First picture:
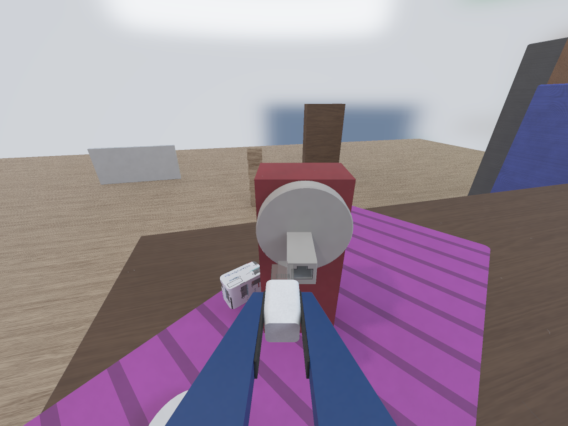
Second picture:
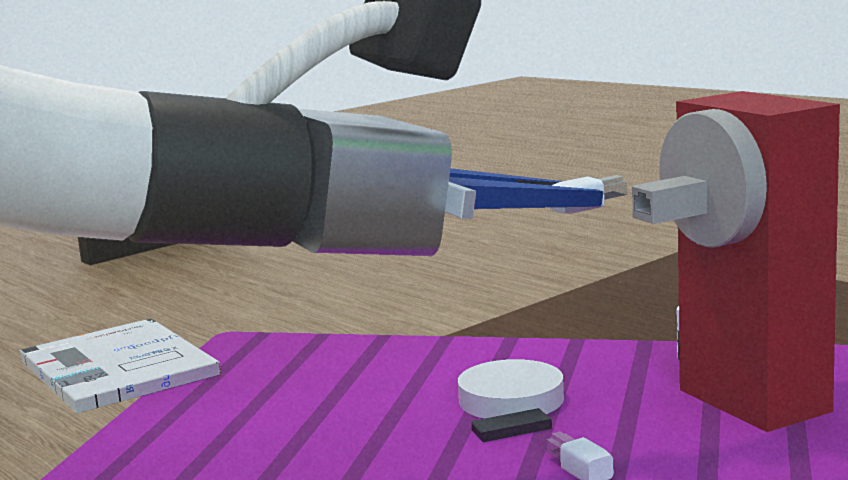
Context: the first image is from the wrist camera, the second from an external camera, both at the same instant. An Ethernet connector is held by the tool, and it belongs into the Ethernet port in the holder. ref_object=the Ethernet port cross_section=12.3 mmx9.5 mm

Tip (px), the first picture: [282, 268]
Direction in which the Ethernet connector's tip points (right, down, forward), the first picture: [0.00, -0.47, 0.88]
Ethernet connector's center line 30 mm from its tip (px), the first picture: [282, 316]
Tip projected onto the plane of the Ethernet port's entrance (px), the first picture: [282, 263]
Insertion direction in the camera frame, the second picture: [0.89, -0.17, 0.42]
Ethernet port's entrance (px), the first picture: [301, 274]
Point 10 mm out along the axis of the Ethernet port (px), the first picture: [303, 286]
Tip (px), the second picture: [620, 186]
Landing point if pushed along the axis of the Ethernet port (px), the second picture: [628, 185]
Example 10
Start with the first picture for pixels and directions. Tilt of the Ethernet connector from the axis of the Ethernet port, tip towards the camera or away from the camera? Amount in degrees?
Towards, 1°
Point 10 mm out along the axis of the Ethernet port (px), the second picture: [625, 208]
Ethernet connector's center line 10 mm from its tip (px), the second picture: [604, 189]
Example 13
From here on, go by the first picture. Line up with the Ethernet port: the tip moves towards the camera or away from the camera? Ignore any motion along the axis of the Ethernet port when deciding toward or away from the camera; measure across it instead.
Away
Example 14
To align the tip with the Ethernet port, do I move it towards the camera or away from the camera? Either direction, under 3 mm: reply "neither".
Away
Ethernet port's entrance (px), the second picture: [642, 204]
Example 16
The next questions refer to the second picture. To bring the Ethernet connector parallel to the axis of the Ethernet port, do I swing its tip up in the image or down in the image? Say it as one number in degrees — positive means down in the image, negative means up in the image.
1
